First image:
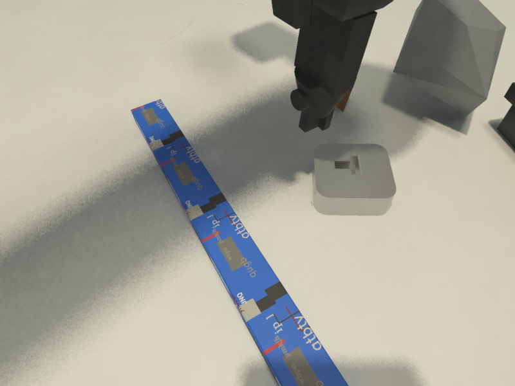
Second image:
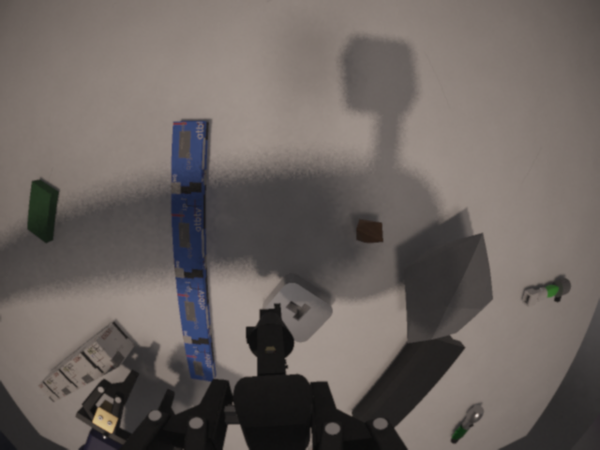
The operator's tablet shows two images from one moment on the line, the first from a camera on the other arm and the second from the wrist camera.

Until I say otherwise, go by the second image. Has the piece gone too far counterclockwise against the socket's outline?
Yes
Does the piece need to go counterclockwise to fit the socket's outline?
No
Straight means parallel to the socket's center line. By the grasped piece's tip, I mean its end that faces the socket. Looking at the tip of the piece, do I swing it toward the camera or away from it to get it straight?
Away
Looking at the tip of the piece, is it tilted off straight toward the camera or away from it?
Toward
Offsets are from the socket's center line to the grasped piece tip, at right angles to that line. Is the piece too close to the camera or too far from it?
Too close
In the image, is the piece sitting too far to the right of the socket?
No
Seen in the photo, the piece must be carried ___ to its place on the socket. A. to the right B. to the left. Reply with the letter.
A
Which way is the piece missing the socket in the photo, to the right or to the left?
It's missing it to the left.
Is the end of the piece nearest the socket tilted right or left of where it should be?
left
